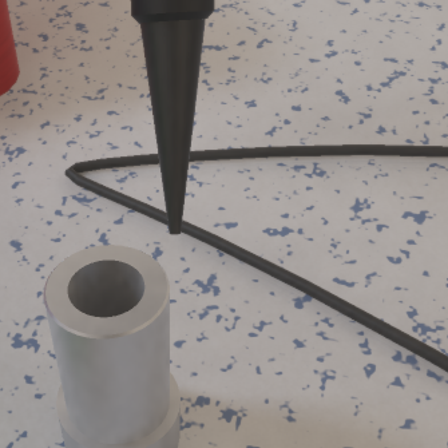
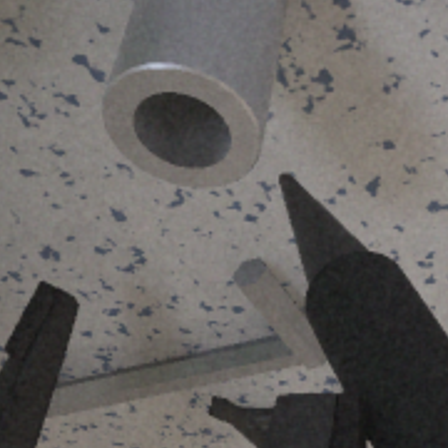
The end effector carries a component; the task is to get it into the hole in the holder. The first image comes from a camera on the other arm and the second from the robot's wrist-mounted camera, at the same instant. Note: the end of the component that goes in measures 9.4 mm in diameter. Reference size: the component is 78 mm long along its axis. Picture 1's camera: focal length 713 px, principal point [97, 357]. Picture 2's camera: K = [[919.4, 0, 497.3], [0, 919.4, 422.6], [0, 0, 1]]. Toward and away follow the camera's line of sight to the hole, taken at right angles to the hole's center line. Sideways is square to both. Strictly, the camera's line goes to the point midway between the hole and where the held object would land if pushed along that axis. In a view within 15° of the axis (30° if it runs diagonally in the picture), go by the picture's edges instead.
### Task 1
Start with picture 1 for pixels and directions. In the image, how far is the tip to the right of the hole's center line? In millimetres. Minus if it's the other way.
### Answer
11.5

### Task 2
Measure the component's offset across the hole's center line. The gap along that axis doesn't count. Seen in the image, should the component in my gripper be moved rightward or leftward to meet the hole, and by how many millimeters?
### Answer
Leftward, 11.5 mm

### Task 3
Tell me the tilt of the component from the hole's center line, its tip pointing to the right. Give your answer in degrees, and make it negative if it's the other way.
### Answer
-1

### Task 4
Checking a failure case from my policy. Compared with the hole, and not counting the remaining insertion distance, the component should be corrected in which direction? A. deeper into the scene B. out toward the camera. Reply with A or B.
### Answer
B

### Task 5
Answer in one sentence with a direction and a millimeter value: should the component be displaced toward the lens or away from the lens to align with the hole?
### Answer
It should be displaced 7.8 mm toward the lens.

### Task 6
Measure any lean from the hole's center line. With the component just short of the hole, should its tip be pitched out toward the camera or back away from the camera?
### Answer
Back away from the camera

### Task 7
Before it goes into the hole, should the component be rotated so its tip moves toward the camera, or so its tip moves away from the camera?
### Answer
It should be rotated so its tip moves away from the camera.

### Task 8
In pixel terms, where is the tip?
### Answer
[175, 233]

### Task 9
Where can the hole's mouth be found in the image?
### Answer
[106, 287]

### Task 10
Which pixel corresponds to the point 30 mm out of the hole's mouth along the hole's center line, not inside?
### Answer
[88, 127]

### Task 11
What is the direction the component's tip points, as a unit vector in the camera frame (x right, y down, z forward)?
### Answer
[0.06, 0.91, 0.41]

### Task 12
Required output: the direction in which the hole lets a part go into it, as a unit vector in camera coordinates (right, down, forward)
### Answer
[0.08, 0.60, 0.79]

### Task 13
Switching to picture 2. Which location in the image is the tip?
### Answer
[285, 179]

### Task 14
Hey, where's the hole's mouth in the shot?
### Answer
[182, 131]

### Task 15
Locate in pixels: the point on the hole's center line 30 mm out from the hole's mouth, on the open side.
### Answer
[138, 307]

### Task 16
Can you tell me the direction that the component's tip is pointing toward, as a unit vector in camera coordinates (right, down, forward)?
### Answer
[-0.41, -0.60, 0.69]

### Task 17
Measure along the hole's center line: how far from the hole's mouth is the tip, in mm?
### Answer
3.7 mm

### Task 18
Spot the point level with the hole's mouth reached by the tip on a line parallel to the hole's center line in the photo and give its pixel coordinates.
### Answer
[288, 160]

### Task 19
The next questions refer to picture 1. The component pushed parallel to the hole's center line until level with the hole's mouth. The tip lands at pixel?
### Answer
[174, 249]

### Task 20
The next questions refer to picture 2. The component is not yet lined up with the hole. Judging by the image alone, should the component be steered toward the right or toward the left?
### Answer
Toward the left
